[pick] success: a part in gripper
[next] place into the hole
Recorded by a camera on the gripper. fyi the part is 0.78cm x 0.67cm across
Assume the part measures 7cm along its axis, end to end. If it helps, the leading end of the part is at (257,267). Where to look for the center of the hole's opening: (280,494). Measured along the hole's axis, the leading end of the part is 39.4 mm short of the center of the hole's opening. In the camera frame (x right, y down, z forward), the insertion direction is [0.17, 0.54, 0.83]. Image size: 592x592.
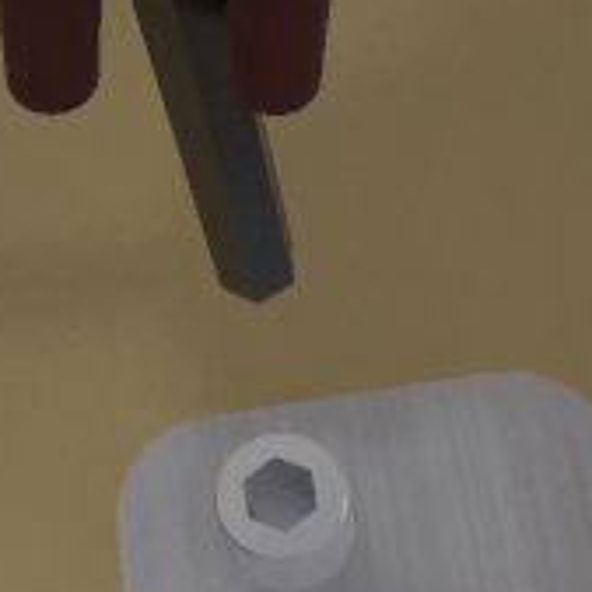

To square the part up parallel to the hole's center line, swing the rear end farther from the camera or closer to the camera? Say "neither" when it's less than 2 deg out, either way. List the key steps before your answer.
If it were straight, the part would be seen about 26° from end-on
It's seen about 25° from end-on
Its rear end leans 26 - 25 = 1° closer to the camera, so its tip points farther from the camera
=> neither
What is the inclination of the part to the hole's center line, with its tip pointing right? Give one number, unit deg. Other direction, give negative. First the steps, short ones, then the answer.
Tip at (257,267)
30 mm back along its center line: (215,113)
If it were straight, that would be at (218,104)
The difference has a component of 4.9 px left
At about 12.52 px/mm, that's 4.9 / 12.52 = 0.4 mm
Its rear end leans asin(0.4 / 30) = 1° that way, so its tip points right
=> 1
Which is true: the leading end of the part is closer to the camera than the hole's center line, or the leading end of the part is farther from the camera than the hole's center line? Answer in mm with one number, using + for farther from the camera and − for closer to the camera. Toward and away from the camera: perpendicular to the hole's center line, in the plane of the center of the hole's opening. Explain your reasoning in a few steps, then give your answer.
Tip at (257,267), hole at (280,494)
Gap along the axis ≈ 39.4 mm
Pushed straight in, it lands at (295,427)
Its miss has a component of 61.2 px farther from the camera
Scale that way ≈ 8.97 px/mm
Offset = 61.2 / 8.97 = 6.8 mm
=> 6.8
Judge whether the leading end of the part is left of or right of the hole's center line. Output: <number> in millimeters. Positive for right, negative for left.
3.3
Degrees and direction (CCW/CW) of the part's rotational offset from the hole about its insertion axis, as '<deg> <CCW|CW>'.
6 CW
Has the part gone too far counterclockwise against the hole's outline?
No
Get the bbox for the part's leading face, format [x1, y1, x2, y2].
[225, 236, 289, 299]
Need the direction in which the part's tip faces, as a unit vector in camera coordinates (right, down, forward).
[0.17, 0.51, 0.84]
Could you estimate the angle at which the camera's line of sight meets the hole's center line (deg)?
20 deg
